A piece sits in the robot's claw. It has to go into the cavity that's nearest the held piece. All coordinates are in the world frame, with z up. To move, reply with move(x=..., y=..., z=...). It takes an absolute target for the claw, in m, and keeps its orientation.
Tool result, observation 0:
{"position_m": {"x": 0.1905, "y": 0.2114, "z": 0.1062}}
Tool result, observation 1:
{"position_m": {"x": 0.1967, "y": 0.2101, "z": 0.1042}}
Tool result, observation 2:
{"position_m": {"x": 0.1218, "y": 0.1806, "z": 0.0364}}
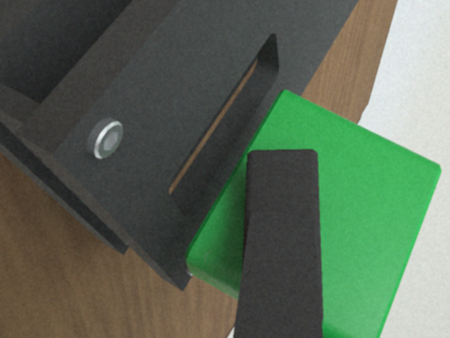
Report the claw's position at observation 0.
{"x": 0.1905, "y": 0.2114, "z": 0.1062}
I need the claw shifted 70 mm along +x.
move(x=0.1918, y=0.1806, z=0.0364)
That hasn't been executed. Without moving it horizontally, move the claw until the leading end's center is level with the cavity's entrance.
move(x=0.1218, y=0.1806, z=0.0307)
